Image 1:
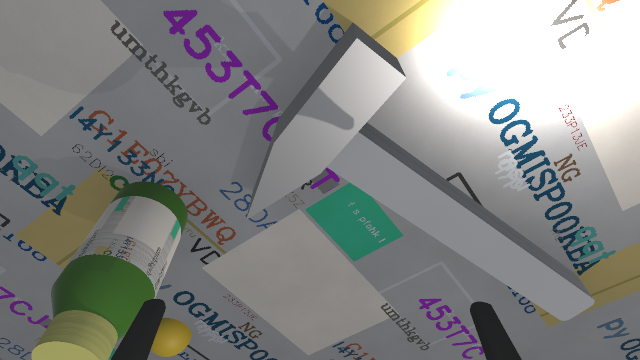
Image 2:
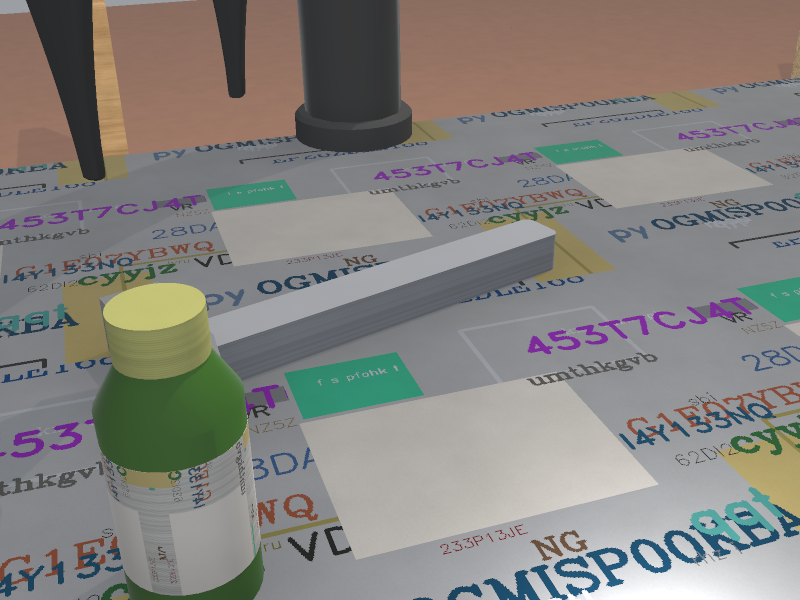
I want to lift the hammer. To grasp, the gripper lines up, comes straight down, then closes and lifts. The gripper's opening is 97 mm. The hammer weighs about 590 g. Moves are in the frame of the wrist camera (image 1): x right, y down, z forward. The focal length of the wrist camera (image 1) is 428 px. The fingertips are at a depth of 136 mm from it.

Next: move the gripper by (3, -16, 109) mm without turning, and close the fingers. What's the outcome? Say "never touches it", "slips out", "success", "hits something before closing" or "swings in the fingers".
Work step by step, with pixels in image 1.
Open fingertips: (239, 220) and (409, 222)
Their height above the table: 16 mm
Way in: a finger hits the hammer at (418, 224).
Answer: hits something before closing

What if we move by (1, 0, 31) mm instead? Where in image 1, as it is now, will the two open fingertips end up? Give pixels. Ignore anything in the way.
(196, 281) and (445, 283)
